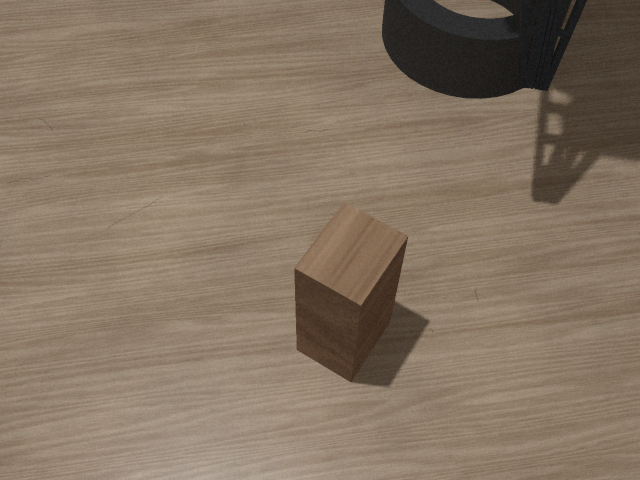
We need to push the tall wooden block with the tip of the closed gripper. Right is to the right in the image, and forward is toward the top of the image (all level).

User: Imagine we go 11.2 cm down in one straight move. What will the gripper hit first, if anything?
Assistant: The table
